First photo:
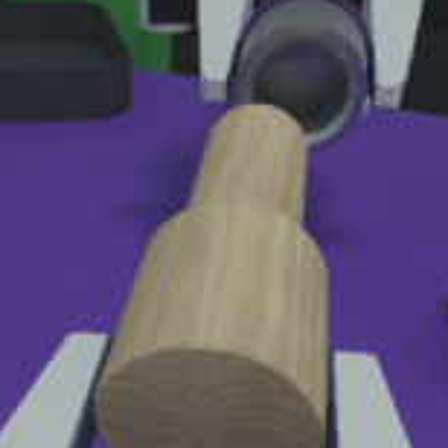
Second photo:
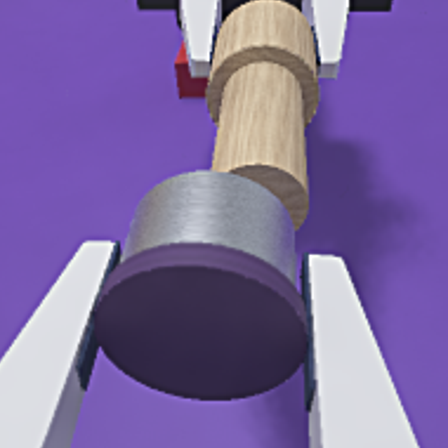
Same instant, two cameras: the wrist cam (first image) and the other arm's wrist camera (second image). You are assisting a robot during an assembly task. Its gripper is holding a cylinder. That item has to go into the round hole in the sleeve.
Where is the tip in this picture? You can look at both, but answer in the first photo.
[255, 153]

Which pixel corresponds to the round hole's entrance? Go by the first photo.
[299, 93]

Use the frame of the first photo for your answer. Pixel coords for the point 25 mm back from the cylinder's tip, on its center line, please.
[245, 209]

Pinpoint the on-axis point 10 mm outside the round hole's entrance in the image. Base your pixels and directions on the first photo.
[297, 110]

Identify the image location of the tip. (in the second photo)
[256, 206]

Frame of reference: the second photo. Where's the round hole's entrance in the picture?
[211, 238]

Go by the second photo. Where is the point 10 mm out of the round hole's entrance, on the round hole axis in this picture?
[216, 206]

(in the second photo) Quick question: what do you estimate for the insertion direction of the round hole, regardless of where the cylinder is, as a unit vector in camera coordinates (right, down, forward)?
[-0.13, 0.68, -0.72]

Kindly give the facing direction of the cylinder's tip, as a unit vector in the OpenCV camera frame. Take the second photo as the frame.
[-0.13, 0.68, -0.72]

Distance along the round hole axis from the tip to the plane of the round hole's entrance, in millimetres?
18.7 mm

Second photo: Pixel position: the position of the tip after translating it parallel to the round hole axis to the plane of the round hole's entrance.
[254, 265]

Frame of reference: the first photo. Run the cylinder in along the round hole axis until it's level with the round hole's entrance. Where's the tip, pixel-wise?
[262, 118]

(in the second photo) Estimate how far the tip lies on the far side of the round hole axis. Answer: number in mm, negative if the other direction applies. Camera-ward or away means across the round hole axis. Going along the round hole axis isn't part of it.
6.2

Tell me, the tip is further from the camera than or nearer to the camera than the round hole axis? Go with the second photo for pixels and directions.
further

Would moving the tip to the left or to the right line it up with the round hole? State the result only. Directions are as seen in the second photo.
left

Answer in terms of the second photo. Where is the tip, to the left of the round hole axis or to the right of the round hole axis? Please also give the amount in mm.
8.7 mm right

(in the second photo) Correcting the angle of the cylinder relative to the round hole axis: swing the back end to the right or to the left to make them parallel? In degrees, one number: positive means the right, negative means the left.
0

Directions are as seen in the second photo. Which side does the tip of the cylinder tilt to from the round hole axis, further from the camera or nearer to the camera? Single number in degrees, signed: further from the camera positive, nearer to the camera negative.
0

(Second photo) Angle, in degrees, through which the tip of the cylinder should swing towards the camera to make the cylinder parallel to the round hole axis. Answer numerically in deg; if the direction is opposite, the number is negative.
0
